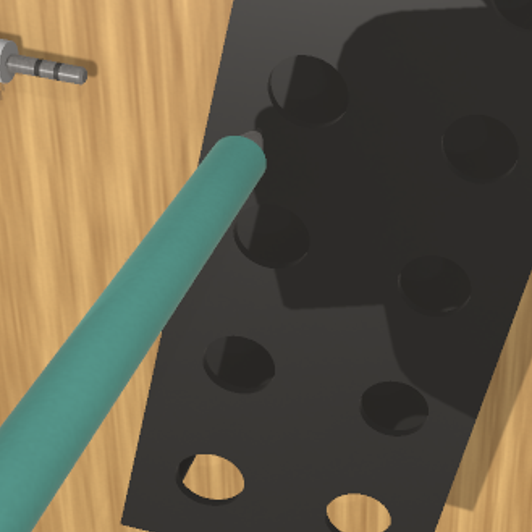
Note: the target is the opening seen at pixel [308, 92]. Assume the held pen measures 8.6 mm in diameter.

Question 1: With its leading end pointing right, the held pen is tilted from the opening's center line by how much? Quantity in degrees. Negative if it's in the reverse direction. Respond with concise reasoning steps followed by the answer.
Leading end at [259, 130]
50 mm back along its center line: [158, 274]
If it were straight, that would be at [153, 280]
The difference has a component of 5.9 px right
At about 7.39 px/mm, that's 5.9 / 7.39 = 0.8 mm
Its rear end leans asin(0.8 / 50) = 1° that way, so its leading end points left
Final answer: -1

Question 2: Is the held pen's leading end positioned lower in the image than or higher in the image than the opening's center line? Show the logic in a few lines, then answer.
Leading end at [259, 130], opening at [308, 92]
Gap along the axis ≈ 2.0 mm
Pushed straight in, it lands at [262, 126]
Its miss has a component of 33.4 px toward the bottom of the picture
Scale that way ≈ 5.48 px/mm
Offset = 33.4 / 5.48 = 6.1 mm
Final answer: Lower

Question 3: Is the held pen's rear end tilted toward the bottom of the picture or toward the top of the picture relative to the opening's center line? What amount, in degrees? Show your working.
Leading end at [259, 130]
50 mm back along its center line: [158, 274]
If it were straight, that would be at [153, 280]
The difference has a component of 5.7 px toward the top of the picture
At about 6.47 px/mm, that's 5.7 / 6.47 = 0.9 mm
Its rear end leans asin(0.9 / 50) = 1° that way, so its leading end points toward the bottom of the picture
Final answer: Up, 1 degree

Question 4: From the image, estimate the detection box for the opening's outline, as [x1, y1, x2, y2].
[267, 55, 348, 128]

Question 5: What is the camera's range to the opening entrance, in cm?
23.3 cm

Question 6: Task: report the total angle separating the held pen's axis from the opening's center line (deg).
1 degree
